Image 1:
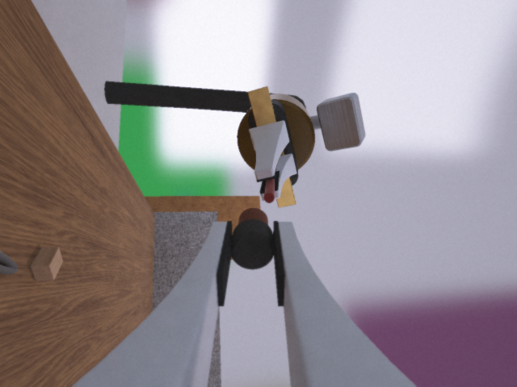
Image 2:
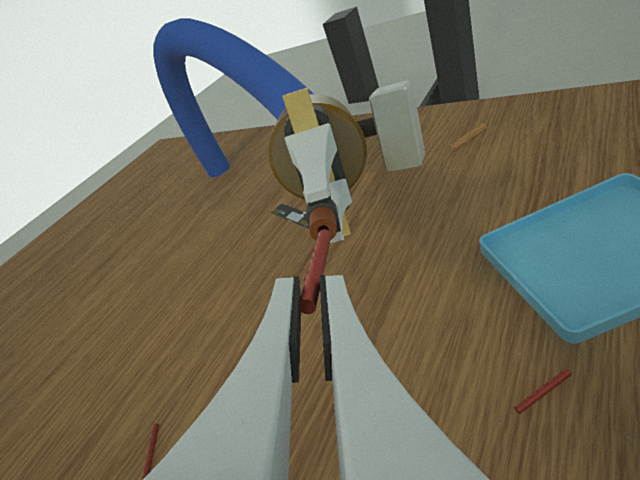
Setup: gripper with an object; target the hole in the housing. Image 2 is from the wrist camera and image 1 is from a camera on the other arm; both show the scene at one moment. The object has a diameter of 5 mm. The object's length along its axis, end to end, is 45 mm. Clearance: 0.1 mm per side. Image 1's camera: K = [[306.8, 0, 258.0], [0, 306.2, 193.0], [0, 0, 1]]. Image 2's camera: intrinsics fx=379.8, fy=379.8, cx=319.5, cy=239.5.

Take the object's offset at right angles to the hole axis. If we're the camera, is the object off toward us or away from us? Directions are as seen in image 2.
toward us

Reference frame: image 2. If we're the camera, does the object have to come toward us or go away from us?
away from us

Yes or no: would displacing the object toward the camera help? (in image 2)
No

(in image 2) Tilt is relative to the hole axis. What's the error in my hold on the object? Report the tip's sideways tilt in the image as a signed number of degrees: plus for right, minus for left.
9°
